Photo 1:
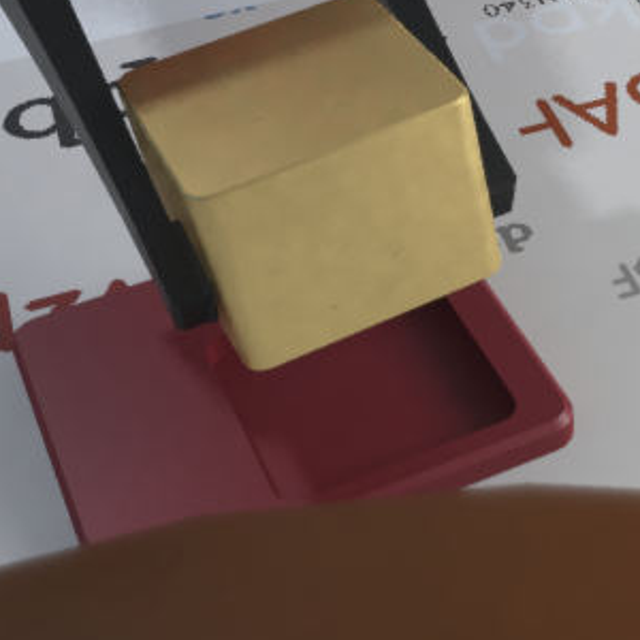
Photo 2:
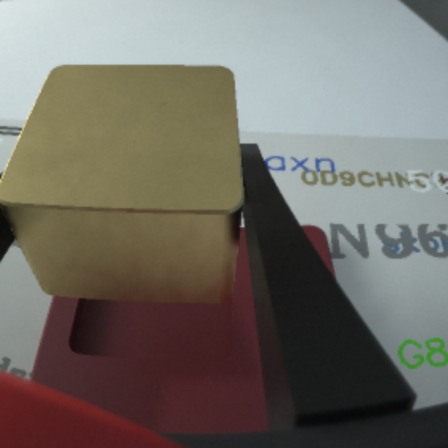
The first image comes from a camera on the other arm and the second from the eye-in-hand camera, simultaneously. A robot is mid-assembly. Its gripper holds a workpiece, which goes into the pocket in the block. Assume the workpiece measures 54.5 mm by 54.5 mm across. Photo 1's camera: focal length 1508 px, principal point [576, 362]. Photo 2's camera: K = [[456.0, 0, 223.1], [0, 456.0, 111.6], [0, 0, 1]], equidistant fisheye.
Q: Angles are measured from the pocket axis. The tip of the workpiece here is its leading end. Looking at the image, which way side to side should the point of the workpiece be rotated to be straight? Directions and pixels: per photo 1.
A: Left

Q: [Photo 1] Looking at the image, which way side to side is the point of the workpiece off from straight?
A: Right

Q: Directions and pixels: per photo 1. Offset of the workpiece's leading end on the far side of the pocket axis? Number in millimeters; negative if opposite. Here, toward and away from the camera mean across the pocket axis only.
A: -0.2

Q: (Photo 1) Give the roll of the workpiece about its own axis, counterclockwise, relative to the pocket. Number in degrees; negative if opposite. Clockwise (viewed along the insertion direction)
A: 1

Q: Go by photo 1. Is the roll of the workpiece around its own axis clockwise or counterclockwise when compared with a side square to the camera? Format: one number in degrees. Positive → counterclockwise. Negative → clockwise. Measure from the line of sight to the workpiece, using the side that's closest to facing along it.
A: 12

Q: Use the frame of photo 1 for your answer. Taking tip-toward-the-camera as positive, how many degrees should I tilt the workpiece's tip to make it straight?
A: -5 degrees

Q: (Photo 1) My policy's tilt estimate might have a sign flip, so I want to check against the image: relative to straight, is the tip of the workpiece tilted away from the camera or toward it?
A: The tip is tilted toward the camera.
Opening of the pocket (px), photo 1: [358, 376]
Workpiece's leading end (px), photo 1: [334, 254]
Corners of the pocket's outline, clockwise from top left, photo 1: [200, 341], [424, 263], [524, 413], [280, 508]
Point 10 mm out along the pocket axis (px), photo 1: [351, 344]
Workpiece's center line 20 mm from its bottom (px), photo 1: [310, 173]
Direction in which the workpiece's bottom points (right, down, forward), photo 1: [0.12, 0.75, 0.65]
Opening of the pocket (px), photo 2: [154, 292]
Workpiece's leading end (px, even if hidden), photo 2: [141, 223]
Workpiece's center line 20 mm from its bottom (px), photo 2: [134, 179]
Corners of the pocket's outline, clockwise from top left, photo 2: [95, 234], [230, 236], [233, 360], [65, 352]
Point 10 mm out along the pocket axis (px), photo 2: [151, 275]
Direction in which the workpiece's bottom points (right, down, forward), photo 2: [-0.04, 0.78, 0.62]
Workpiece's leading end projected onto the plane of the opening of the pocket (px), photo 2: [154, 291]
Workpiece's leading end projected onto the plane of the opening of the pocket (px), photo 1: [357, 377]
